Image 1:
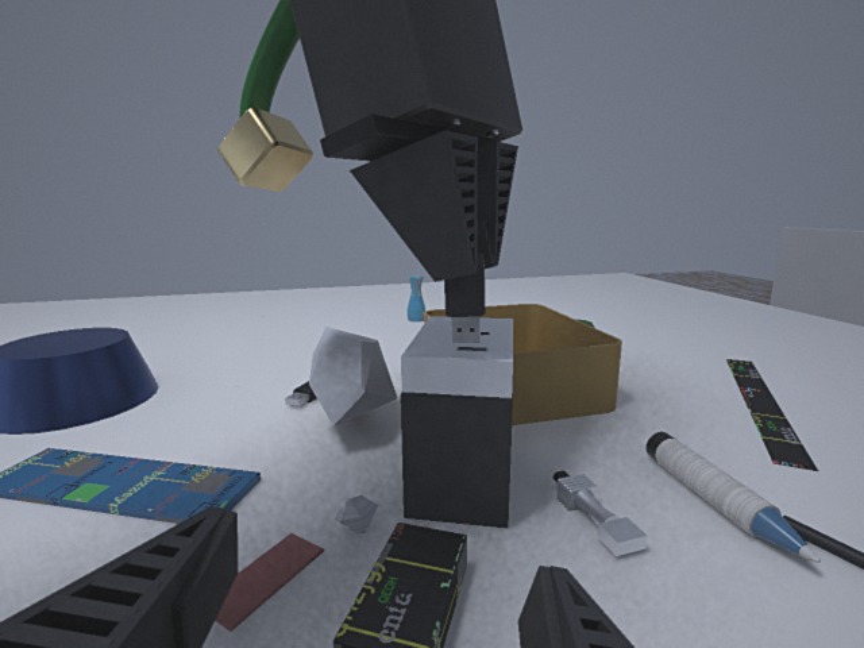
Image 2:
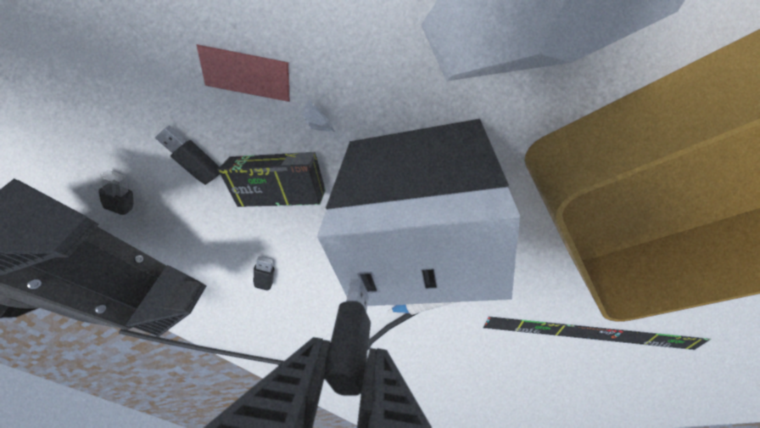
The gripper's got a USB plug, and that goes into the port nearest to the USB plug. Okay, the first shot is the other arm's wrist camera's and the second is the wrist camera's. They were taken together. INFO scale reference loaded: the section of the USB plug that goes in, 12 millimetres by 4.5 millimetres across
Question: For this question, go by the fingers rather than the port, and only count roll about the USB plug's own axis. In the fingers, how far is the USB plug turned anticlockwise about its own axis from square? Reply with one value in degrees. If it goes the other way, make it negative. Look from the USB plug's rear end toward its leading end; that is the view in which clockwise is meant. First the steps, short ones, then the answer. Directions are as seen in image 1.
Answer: Across its leading end, its midline runs from (452, 341) to (480, 341)
Square in the fingers, that would run from (454, 340) to (479, 343)
So it's rolled about 23° anticlockwise
Answer: 23
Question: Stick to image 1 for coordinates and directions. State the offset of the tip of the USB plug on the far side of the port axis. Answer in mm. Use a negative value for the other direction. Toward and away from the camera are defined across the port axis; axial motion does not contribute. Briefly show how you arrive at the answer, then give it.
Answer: Image 1: leading end at (466, 341), port at (472, 349)
Image 2: leading end at (360, 287), port at (368, 282)
Let g be the gap along the axis, d the offset away from image 1's camera, and s the offset to the right in image 1
s ≈ -2.5 mm
In image 1 it looks 3.1 mm out along the axis: 0.95 g + 0.3 d = 3.1
In image 2 it looks -3.2 mm across the axis (right is positive): 0.91 d + 0.4 s = -3.2
Solving: g = 4.0 mm, d = -2.4 mm
Answer: -2.4
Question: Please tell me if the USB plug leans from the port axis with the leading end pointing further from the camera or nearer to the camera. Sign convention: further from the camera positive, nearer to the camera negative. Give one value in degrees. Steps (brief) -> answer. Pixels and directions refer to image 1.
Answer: If it were straight, the USB plug would be seen about 73° from end-on
It's seen about 74° from end-on
Its rear end leans 74 - 73 = 1° further from the camera, so its leading end points nearer to the camera
Answer: -1
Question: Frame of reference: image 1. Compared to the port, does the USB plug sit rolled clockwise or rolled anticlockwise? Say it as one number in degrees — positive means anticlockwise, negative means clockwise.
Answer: 2
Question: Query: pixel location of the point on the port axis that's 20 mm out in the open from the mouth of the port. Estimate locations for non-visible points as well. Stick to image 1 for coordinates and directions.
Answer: (472, 304)
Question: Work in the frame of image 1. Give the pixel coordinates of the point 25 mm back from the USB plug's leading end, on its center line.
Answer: (464, 284)
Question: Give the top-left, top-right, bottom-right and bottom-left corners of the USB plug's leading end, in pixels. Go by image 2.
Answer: (350, 278), (361, 277), (369, 296), (359, 297)
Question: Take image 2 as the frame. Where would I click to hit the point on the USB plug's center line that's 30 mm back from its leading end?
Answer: (346, 361)
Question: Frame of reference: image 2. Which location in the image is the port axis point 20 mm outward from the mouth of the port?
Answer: (362, 327)
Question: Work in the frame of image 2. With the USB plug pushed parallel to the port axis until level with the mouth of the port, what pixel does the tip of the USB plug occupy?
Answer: (361, 279)
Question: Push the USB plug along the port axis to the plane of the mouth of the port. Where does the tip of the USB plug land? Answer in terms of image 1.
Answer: (466, 350)
